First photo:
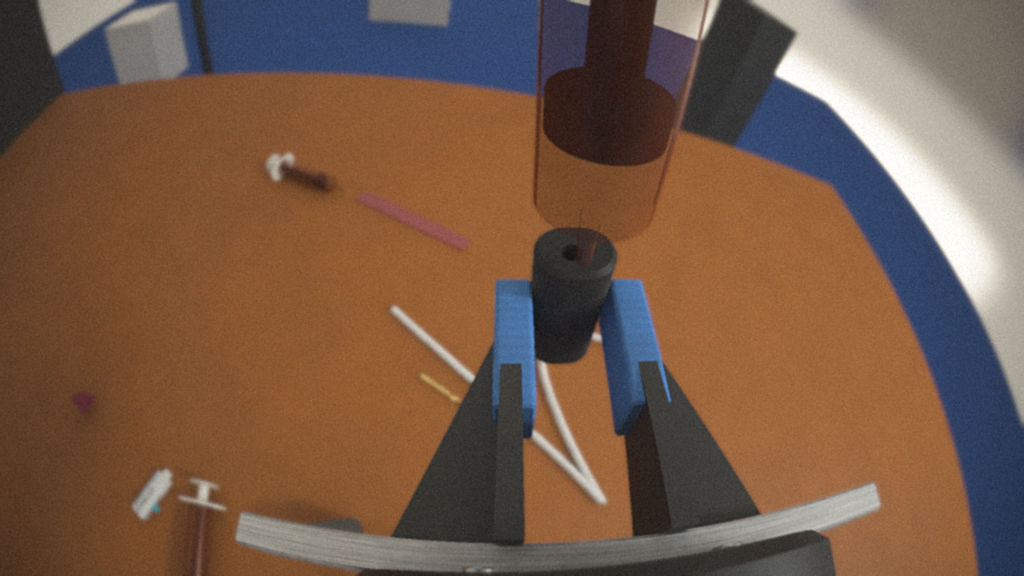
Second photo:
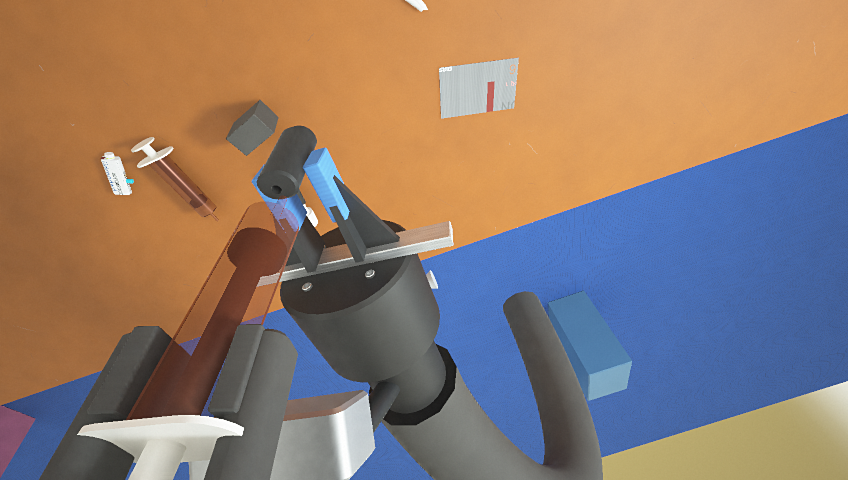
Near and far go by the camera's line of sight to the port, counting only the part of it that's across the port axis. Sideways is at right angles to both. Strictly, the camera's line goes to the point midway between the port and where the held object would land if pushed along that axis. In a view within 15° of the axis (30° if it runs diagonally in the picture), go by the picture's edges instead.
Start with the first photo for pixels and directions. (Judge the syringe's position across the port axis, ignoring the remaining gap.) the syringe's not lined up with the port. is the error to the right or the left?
to the right
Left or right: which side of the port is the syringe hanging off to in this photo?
right
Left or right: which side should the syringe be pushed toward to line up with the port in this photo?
left
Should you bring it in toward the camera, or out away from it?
Out away from it
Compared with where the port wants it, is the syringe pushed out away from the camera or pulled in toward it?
Pulled in
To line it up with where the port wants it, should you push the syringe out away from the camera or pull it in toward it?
Push out
